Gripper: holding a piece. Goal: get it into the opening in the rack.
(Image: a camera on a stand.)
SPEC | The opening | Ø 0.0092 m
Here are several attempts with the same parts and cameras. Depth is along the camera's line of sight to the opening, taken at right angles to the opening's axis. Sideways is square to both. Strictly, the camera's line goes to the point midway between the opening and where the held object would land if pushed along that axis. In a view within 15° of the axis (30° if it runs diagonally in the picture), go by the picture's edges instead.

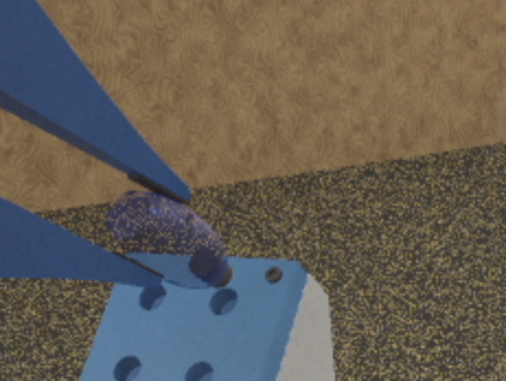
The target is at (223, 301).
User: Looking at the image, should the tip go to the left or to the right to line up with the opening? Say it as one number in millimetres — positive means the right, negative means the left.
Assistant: -4.5
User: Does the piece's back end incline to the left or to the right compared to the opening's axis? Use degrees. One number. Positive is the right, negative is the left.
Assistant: -9
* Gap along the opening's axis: 12.1 mm

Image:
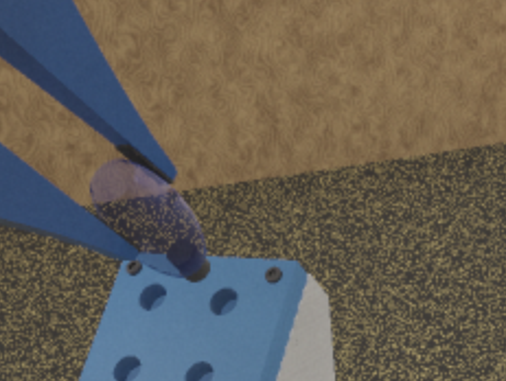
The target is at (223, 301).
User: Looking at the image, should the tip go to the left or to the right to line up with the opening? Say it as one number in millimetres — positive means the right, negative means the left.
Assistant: -0.8
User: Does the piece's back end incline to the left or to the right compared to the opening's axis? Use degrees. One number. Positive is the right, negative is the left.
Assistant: 0
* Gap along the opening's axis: 17.9 mm

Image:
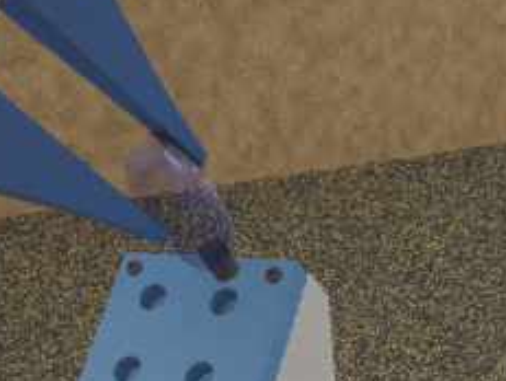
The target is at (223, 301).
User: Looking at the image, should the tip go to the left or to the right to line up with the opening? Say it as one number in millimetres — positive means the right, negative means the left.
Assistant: -6.6
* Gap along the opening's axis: 6.5 mm

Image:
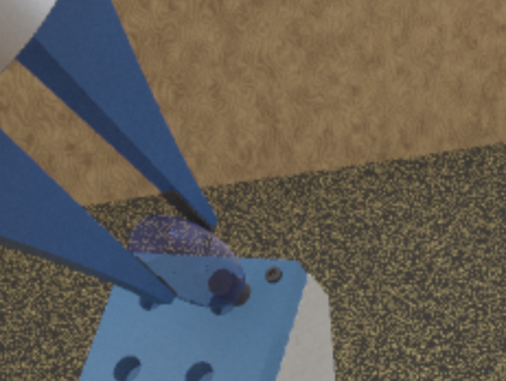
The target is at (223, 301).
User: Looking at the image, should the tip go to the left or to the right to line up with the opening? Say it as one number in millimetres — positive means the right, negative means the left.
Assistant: -4.8
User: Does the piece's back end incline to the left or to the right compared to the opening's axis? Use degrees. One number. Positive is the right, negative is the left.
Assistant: -10
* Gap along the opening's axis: 2.1 mm

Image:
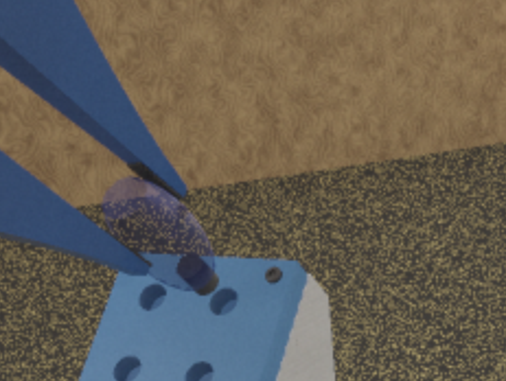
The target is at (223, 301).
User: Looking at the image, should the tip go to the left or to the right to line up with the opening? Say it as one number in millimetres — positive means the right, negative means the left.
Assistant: 0.0
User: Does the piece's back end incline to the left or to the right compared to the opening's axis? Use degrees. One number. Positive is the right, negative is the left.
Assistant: 0
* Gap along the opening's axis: 10.1 mm

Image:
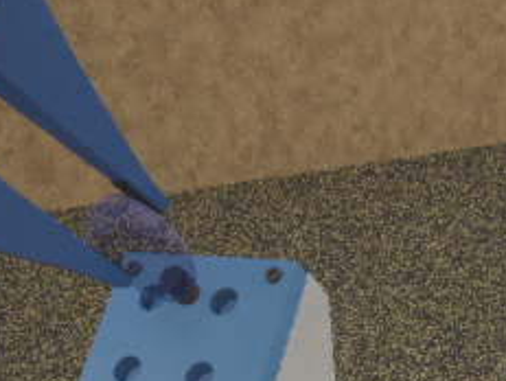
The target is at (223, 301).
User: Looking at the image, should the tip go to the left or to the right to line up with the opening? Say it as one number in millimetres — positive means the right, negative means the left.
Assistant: 5.8
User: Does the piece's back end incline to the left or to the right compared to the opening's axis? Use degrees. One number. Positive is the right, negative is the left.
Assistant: 0
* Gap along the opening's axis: 0.2 mm

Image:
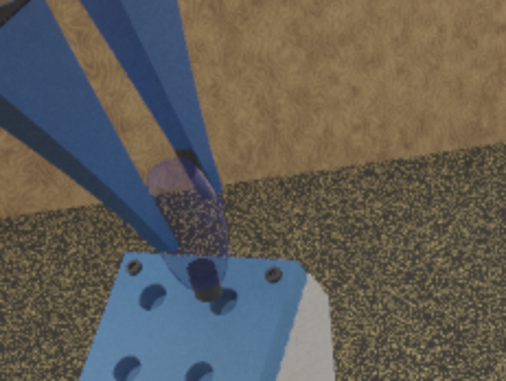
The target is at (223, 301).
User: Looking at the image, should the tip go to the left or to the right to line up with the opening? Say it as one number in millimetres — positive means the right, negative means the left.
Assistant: 1.4
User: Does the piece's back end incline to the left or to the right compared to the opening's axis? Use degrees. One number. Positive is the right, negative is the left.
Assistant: 20
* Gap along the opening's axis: 4.0 mm

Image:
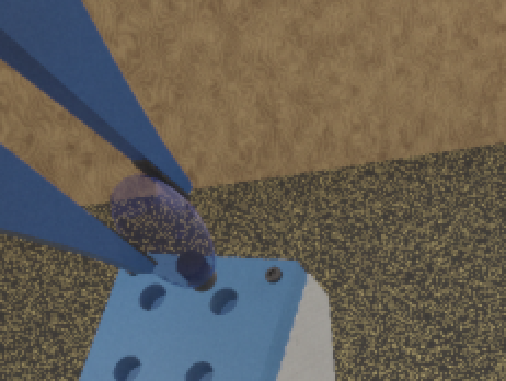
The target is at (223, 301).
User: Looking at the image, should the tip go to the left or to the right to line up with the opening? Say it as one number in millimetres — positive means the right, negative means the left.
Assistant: -0.2
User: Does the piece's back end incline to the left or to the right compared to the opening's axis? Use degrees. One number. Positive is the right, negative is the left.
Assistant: 2
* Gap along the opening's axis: 12.3 mm
